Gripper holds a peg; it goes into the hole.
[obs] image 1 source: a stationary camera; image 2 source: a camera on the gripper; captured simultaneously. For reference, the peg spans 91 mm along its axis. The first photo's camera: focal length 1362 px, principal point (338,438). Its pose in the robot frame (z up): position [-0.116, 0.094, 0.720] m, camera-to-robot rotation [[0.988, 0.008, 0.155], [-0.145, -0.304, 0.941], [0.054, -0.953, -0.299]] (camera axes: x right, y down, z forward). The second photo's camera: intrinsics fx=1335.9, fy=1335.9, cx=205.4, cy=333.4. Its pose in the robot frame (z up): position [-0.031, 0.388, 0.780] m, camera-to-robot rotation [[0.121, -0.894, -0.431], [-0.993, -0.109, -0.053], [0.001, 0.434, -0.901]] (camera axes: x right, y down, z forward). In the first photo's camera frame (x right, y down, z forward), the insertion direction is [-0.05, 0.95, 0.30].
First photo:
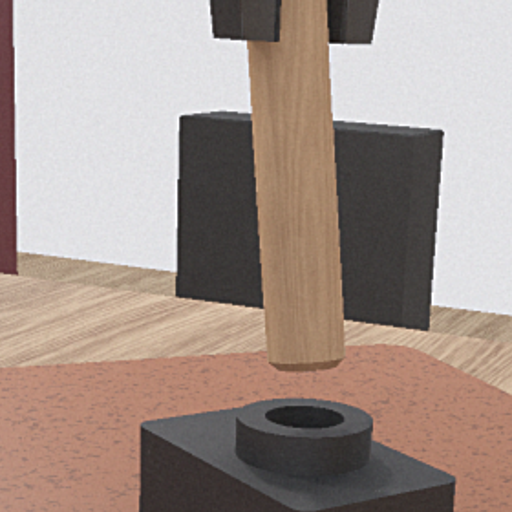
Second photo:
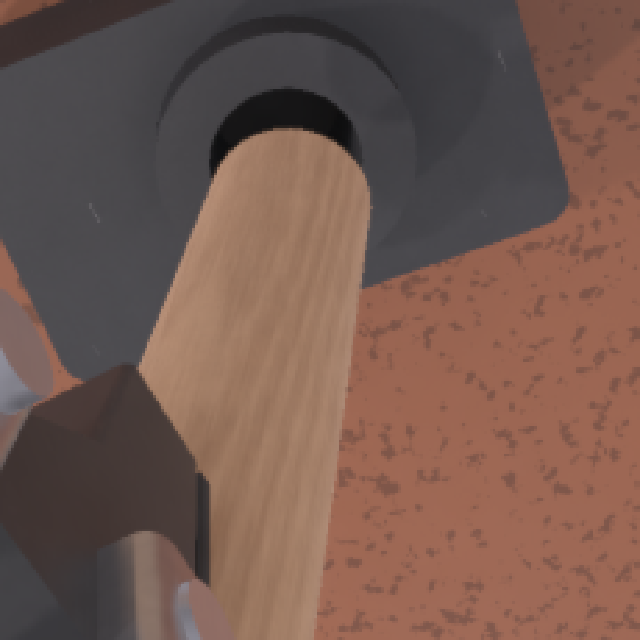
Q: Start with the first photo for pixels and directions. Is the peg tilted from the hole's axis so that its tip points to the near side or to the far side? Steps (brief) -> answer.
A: If it were straight, the peg would be seen about 75° from end-on
It's seen about 83° from end-on
Its rear end leans 83 - 75 = 8° to the far side, so its tip points to the near side
Answer: Near side

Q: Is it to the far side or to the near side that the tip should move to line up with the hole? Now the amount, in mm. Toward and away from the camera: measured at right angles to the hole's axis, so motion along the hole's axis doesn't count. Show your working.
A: The first photo: tip at (307,368), hole at (304,416)
The second photo: tip at (292,196), hole at (285,163)
Let g be the gap along the axis, d the offset away from the first photo's camera, and s the offset to the right in the first photo
s ≈ -0.1 mm
In the first photo it looks 10.4 mm out along the axis: 0.96 g + 0.29 d = 10.4
In the second photo it looks 0.1 mm across the axis (right is positive): -0.9 d + 0.43 s = 0.1
Solving: g = 10.9 mm, d = -0.2 mm
Answer: Far side, 0.2 mm

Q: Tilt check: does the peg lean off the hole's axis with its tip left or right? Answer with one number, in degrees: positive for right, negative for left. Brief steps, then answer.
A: Tip at (307,368)
50 mm back along its center line: (292,128)
If it were straight, that would be at (318,128)
The difference has a component of 26.2 px left
At about 4.88 px/mm, that's 26.2 / 4.88 = 5.4 mm
Its rear end leans asin(5.4 / 50) = 6° that way, so its tip points right
Answer: 6
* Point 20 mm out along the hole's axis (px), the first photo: (309,326)
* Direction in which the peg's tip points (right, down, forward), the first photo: [0.06, 0.98, 0.17]
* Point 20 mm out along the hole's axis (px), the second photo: (296,227)
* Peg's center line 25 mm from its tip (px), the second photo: (262,309)
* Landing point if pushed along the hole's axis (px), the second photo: (286,163)
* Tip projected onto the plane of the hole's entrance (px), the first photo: (304,416)
